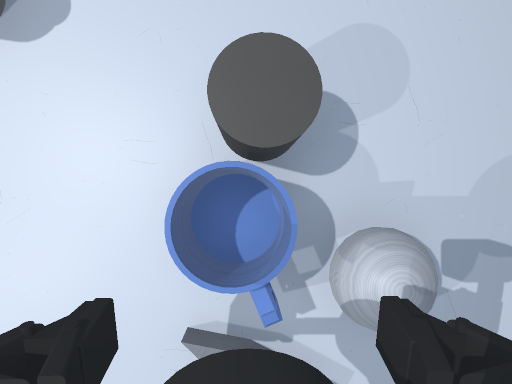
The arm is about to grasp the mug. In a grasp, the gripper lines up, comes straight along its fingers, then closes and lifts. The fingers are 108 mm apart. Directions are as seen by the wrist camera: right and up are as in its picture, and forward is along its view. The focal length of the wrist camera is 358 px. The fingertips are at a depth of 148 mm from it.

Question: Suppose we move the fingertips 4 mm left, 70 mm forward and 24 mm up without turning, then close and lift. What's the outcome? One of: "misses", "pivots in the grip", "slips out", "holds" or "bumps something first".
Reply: holds

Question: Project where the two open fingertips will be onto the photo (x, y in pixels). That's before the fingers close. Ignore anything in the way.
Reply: (154, 241) and (331, 241)

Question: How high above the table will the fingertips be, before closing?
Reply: 62 mm

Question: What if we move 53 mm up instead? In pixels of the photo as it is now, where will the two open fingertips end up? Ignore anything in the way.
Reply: (116, 193) and (377, 193)

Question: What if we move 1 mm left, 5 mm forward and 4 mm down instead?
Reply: (118, 328) and (370, 325)

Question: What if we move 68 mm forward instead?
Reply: (160, 282) and (339, 281)

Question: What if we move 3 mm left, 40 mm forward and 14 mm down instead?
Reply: (140, 323) and (346, 321)

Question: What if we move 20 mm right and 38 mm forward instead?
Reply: (183, 296) and (391, 295)

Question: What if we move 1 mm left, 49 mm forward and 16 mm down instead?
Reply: (150, 319) and (346, 318)
